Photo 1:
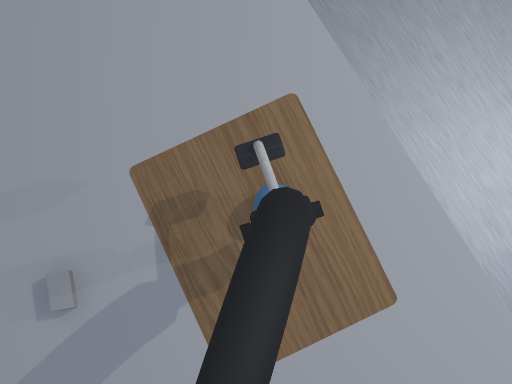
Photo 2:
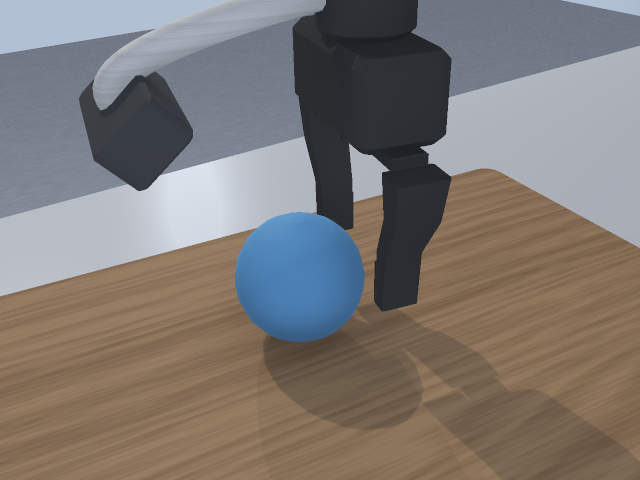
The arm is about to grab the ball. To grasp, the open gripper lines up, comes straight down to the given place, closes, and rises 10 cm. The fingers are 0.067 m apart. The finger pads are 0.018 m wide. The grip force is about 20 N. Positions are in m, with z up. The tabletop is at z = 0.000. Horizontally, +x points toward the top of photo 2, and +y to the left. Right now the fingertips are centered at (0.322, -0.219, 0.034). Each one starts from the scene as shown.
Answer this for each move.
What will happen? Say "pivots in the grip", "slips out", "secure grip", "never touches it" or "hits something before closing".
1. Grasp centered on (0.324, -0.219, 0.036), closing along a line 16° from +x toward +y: slips out
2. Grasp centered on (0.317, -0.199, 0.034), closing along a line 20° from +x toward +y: secure grip
